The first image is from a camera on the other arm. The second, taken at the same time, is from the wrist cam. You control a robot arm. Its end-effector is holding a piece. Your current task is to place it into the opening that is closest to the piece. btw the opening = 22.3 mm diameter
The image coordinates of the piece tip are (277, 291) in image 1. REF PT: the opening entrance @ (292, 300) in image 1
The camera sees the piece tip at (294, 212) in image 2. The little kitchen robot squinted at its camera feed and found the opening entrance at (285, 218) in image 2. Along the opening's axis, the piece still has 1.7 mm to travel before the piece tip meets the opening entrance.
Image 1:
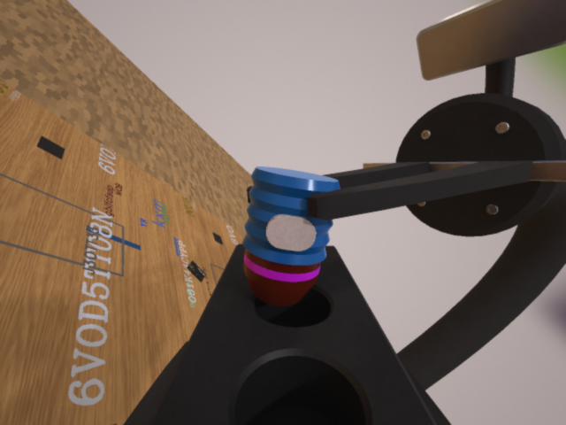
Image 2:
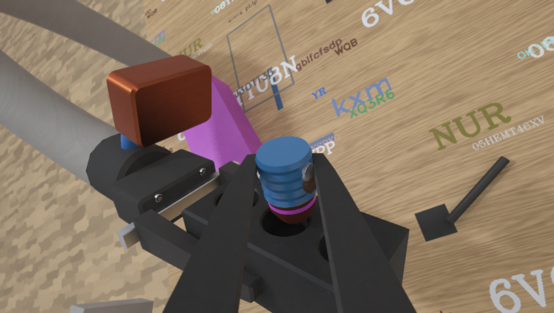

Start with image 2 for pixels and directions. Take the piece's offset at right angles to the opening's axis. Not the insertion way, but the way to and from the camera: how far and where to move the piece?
2.2 mm closer to the camera

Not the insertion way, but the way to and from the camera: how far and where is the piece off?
2.2 mm too far from the camera

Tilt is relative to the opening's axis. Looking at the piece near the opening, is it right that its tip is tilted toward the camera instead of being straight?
No
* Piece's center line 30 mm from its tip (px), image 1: (293, 192)
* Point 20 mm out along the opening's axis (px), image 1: (294, 234)
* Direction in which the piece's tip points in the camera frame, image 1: [-0.16, 0.96, 0.23]
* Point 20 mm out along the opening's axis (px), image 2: (282, 182)
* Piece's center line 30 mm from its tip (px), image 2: (284, 160)
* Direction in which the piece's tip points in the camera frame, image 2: [0.17, 0.82, 0.55]
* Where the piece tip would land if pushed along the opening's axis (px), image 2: (294, 215)
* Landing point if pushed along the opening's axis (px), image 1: (276, 296)
